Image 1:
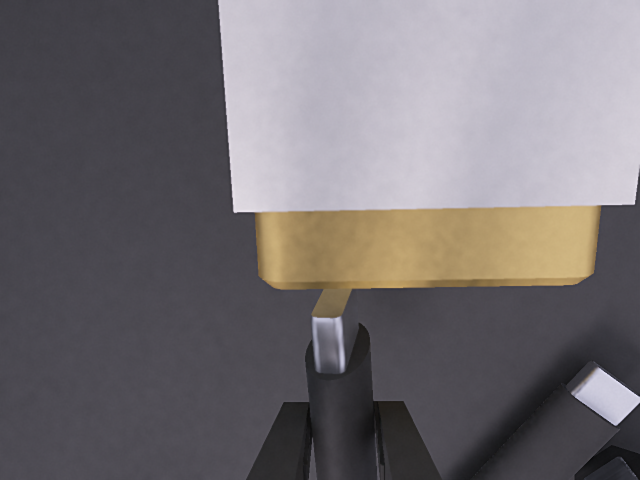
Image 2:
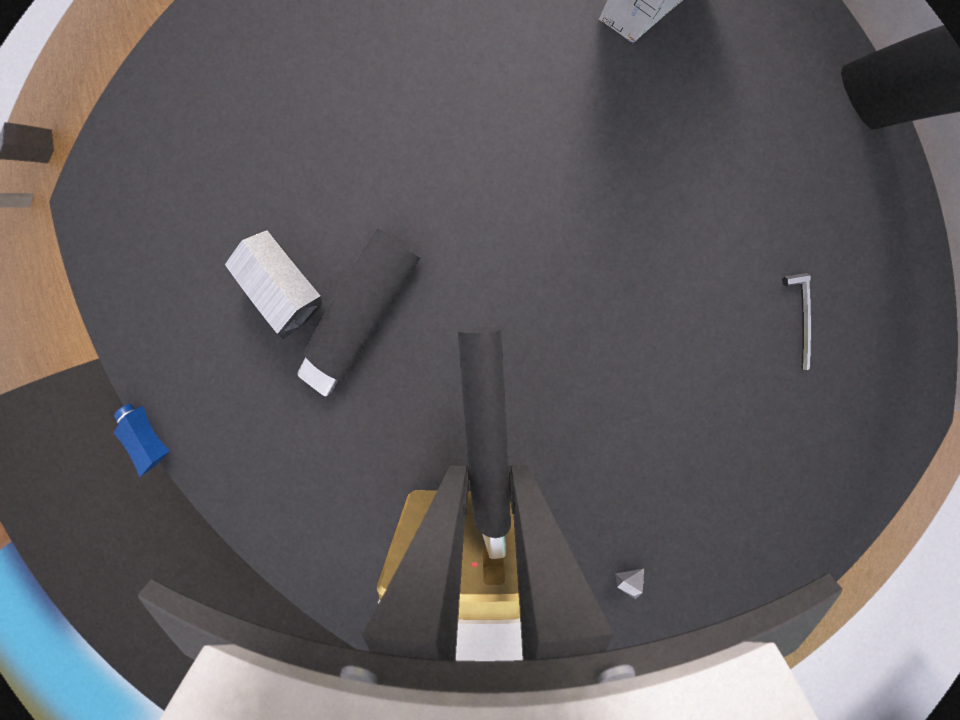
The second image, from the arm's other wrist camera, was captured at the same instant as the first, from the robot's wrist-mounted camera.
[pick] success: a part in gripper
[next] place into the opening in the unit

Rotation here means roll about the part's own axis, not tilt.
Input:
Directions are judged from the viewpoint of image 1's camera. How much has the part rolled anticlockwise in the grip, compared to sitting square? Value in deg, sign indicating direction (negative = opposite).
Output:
-11
